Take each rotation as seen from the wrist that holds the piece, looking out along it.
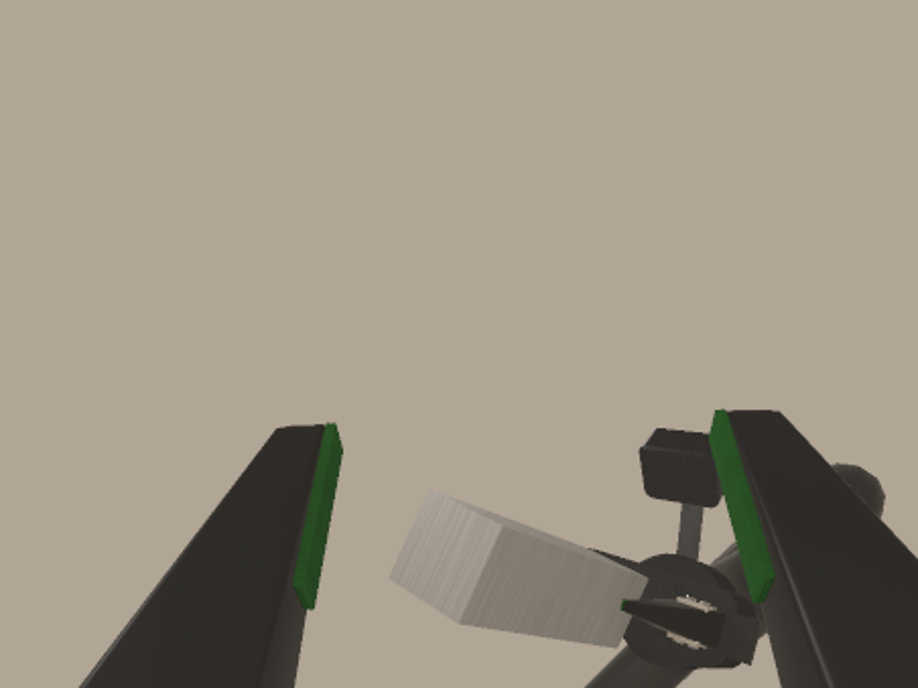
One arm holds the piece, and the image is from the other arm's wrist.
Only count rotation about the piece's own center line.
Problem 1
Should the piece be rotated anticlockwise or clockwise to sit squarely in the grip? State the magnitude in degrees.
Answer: 8° clockwise
